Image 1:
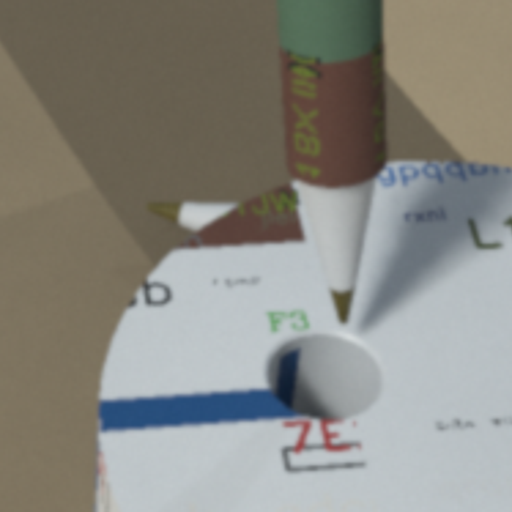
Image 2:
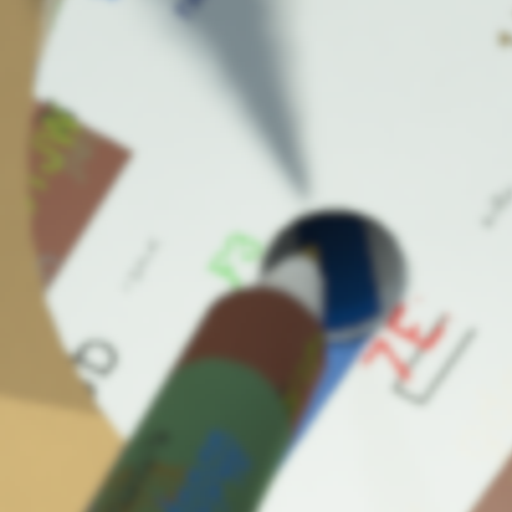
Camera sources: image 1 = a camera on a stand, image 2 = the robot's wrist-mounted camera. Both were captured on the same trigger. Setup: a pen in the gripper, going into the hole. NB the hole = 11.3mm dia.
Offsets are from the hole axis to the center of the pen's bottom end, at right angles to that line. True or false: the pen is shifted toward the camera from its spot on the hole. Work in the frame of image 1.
False
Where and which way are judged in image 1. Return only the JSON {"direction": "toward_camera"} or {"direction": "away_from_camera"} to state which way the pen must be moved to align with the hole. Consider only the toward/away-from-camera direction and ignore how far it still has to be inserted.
{"direction": "toward_camera"}
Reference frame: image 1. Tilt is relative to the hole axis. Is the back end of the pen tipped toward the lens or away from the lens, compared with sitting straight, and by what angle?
Away from the lens, 11°
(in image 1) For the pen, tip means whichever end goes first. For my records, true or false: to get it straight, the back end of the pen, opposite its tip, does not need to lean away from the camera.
True
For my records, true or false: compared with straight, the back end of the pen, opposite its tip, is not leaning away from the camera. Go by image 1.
False
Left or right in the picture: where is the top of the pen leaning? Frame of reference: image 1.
Left
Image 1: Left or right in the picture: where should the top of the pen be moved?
Right
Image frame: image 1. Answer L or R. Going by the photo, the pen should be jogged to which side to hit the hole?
L
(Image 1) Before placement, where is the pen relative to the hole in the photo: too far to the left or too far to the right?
It's too far to the right.
